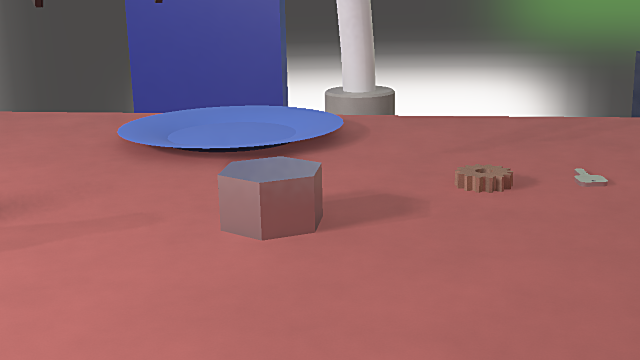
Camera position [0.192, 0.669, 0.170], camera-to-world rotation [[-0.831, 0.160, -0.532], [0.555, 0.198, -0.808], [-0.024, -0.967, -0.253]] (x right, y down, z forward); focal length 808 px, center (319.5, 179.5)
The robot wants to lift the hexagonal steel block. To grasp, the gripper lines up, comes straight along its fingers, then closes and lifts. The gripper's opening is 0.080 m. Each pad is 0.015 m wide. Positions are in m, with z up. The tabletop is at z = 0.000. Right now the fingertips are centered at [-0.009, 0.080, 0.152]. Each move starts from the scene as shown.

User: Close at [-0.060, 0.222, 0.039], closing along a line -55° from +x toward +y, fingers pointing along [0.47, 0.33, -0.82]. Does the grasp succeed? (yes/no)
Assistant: no

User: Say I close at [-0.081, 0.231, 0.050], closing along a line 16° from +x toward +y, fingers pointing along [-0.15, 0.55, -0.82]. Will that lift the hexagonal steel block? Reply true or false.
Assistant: false

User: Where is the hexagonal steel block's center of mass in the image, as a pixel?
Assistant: [271, 196]
